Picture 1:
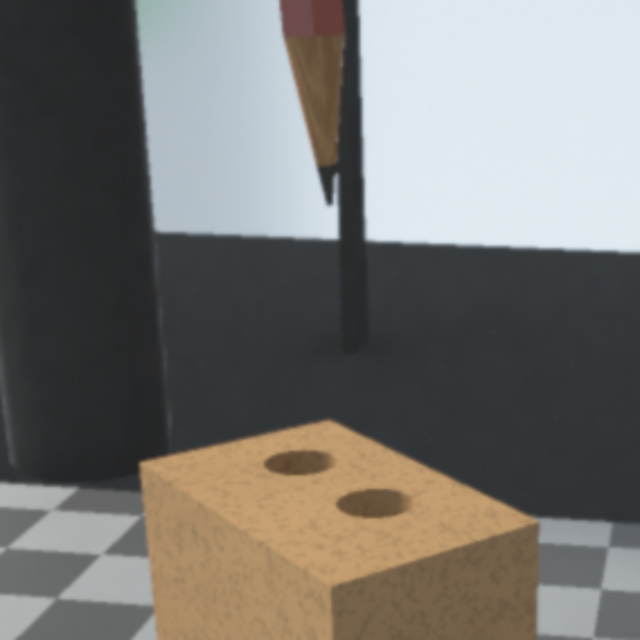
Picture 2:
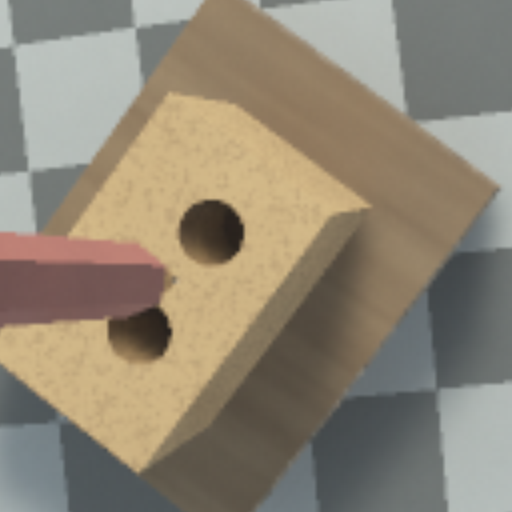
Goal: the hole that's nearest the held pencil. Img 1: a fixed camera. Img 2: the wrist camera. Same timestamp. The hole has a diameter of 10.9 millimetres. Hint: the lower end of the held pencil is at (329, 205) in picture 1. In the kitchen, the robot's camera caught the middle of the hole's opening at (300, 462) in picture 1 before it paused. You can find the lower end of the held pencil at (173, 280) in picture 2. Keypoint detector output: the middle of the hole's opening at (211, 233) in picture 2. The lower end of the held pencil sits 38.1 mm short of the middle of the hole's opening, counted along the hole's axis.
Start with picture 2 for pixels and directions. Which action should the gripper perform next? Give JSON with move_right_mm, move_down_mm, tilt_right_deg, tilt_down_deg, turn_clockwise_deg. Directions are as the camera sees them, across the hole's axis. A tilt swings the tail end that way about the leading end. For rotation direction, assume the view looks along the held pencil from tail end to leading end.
{"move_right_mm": -3.0, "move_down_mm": -5.1, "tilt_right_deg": 0, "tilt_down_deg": 4, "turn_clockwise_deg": 0}
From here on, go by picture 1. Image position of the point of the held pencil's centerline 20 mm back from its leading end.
(315, 56)
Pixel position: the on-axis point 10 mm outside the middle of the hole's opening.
(297, 398)
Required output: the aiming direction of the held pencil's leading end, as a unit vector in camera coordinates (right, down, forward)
[0.04, 0.93, 0.35]
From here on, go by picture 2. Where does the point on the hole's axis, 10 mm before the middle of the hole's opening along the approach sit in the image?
(197, 235)
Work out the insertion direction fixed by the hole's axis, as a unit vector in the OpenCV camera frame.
[0.32, -0.06, 0.94]
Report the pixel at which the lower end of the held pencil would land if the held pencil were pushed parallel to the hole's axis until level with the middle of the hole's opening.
(228, 264)
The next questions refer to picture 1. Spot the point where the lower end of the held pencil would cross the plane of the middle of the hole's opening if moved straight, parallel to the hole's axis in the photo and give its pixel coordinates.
(339, 459)
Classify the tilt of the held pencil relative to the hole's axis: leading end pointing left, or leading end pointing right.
Right
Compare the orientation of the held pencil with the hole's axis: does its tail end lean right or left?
Left
